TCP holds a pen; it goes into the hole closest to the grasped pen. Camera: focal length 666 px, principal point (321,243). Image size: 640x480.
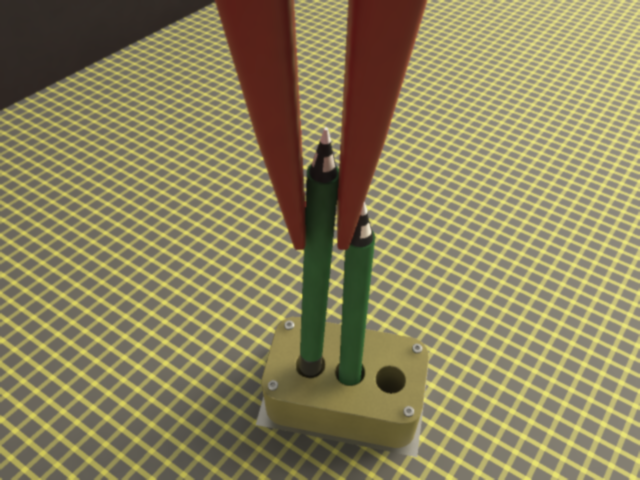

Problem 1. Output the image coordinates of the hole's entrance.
(310,364)

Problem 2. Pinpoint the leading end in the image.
(310,366)

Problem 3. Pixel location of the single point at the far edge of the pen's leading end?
(310,358)

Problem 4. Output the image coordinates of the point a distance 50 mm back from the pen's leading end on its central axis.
(314,303)

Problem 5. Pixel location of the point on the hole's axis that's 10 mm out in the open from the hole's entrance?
(309,353)

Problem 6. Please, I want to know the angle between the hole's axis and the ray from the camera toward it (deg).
27 degrees

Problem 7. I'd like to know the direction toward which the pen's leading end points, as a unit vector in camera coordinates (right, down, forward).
[-0.04, 0.60, 0.80]

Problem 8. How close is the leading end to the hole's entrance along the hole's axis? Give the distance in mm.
1.7 mm

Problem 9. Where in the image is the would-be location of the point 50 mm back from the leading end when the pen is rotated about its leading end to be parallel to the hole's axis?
(308,303)

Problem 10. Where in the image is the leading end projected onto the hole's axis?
(310,362)

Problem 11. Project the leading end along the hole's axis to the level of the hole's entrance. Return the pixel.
(310,368)

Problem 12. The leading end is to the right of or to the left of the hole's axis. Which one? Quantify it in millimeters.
0.0 mm

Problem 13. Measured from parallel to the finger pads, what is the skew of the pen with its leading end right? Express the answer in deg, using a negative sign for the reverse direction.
-2

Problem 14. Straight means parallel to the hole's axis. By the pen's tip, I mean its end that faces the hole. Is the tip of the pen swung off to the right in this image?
No.

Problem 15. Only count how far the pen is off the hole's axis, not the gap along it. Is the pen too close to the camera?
Yes.

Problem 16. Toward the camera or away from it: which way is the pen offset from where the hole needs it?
Toward
